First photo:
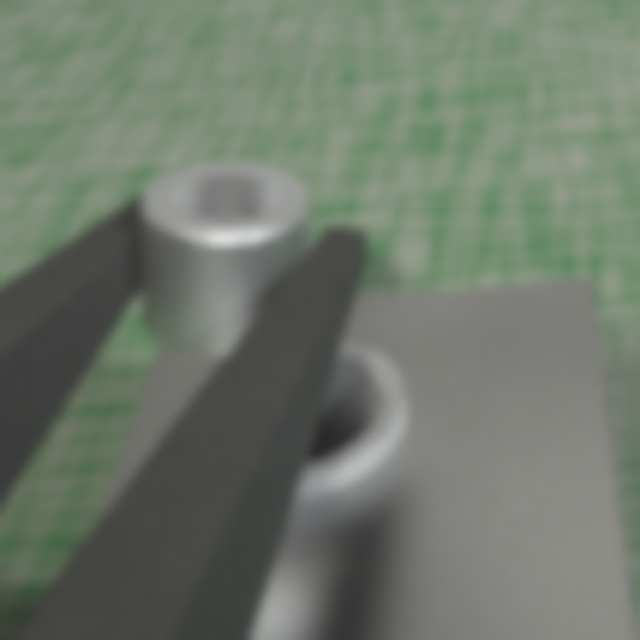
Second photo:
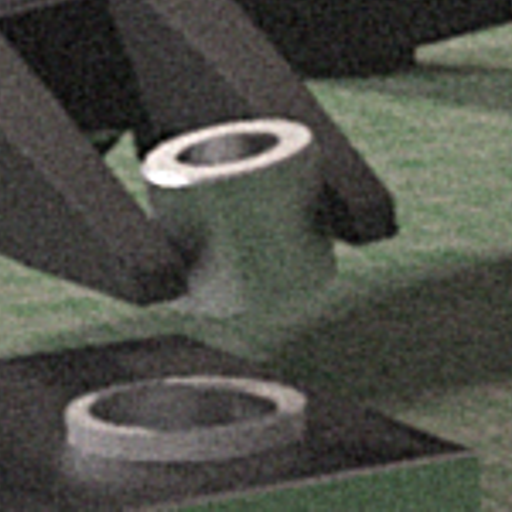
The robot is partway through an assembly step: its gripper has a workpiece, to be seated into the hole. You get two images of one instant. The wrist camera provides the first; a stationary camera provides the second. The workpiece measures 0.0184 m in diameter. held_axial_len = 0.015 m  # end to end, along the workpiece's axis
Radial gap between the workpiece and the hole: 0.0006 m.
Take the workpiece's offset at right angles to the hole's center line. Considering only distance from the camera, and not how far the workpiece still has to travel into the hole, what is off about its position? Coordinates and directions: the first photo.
It is too far from the camera

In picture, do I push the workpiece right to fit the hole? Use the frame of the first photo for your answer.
Yes

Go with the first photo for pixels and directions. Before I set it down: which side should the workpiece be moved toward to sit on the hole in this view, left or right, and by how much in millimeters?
Right, 5.8 millimeters

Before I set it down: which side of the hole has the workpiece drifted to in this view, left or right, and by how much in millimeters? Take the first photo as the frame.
Left, 5.8 millimeters

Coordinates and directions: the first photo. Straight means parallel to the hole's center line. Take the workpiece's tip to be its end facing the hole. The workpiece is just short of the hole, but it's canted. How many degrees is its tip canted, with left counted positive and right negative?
+11.2°
